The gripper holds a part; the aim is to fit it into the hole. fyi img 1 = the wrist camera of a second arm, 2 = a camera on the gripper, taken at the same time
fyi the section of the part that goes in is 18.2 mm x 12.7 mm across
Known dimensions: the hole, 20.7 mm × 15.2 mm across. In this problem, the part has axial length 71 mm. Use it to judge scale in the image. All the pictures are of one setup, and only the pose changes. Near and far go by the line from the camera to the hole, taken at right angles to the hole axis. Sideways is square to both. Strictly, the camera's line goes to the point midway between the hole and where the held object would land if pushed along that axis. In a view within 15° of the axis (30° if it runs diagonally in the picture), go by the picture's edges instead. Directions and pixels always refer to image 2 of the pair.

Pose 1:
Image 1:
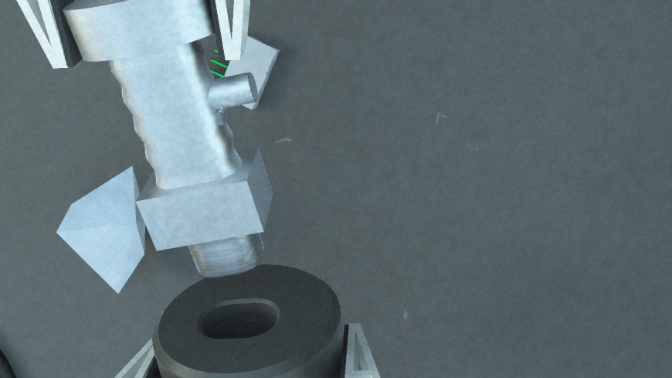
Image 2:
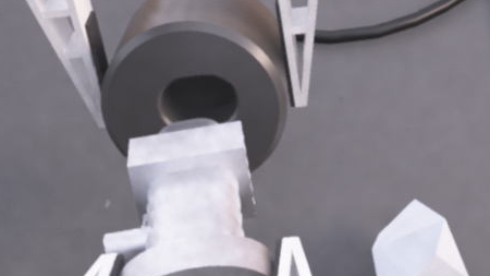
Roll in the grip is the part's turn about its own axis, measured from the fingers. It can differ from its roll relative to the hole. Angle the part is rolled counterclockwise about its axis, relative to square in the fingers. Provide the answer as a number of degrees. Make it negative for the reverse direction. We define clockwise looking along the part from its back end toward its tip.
0

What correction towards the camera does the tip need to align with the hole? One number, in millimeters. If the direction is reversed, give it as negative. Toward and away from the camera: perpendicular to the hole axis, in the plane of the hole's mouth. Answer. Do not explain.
2.5
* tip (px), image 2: x=191, y=140
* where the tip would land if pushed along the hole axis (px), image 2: x=198, y=112

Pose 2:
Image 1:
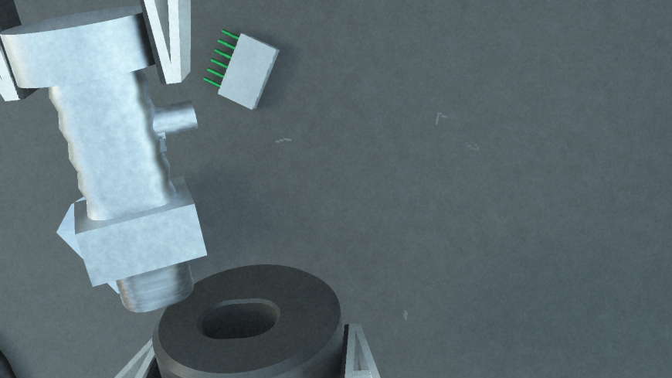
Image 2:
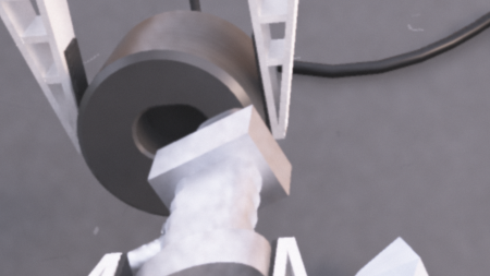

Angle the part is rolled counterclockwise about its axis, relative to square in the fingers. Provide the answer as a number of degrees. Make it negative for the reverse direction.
22

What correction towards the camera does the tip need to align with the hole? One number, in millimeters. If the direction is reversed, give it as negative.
-12.1
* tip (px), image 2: x=229, y=133
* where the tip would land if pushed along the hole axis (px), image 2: x=236, y=114

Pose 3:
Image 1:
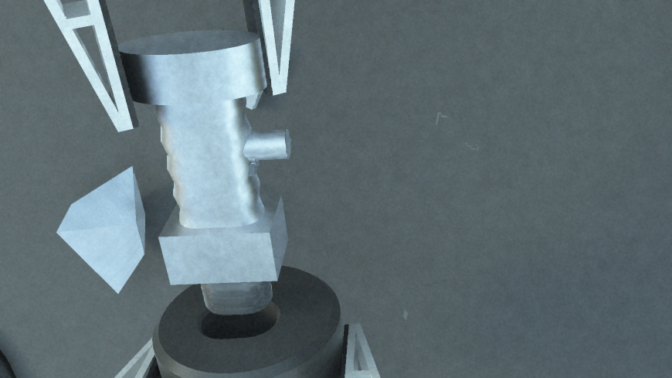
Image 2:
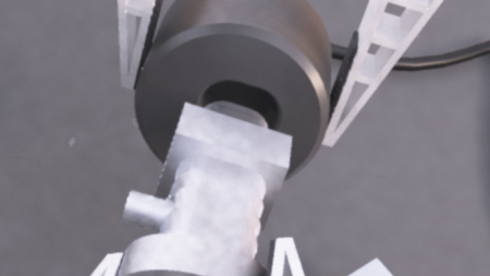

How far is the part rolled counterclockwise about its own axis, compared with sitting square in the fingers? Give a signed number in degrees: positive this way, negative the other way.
-26

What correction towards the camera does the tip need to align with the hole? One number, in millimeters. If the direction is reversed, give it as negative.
1.6
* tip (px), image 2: x=233, y=124
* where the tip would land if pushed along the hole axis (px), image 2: x=235, y=115

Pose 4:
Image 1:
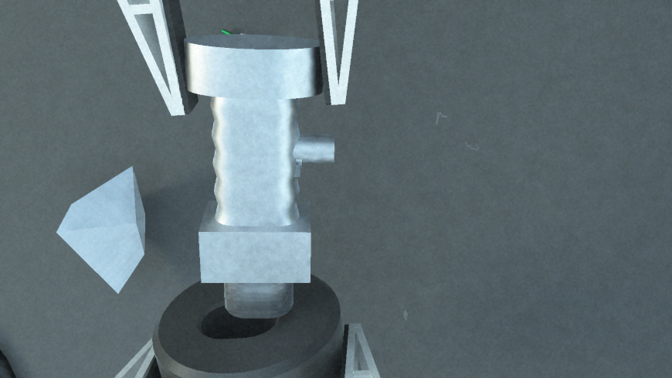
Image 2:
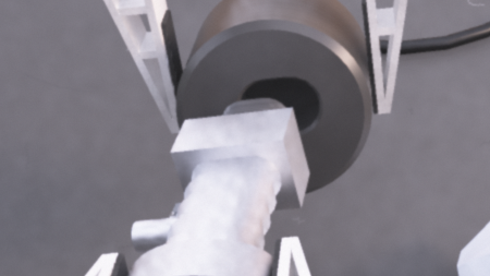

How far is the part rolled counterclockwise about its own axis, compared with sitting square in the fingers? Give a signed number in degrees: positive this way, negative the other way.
5

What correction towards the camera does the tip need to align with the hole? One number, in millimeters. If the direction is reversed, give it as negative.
3.1
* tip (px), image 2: x=257, y=119
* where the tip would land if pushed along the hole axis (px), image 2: x=258, y=115

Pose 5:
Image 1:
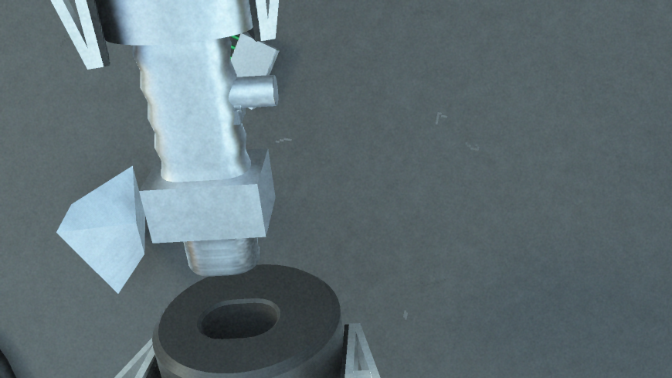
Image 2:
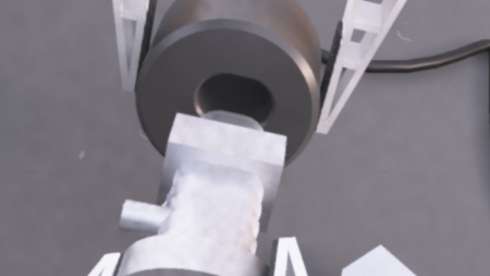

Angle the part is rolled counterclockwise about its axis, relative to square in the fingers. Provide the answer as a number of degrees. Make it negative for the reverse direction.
-20

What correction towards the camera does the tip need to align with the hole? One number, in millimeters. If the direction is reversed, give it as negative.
-0.7
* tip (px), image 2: x=229, y=133
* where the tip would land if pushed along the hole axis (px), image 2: x=236, y=101
